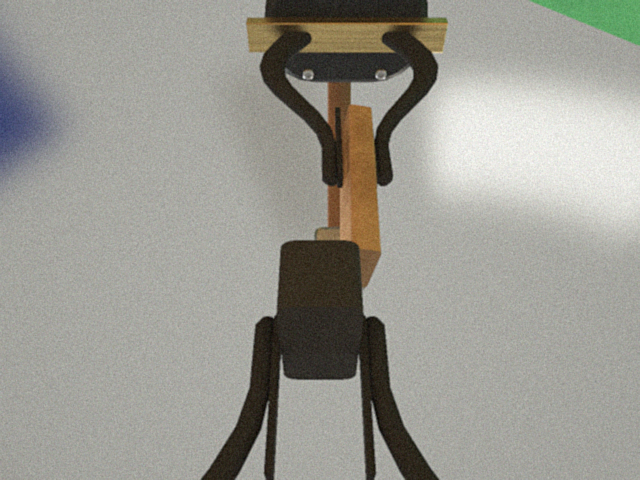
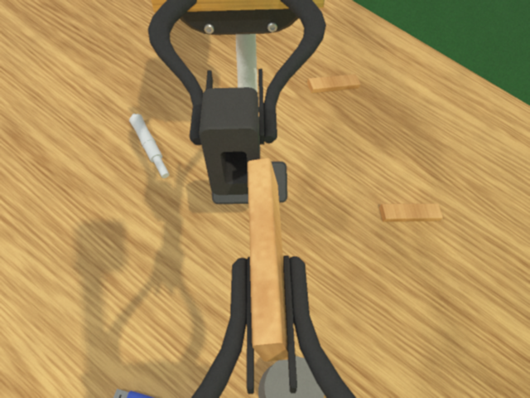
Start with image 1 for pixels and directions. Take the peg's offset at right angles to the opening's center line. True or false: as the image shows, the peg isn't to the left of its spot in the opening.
True
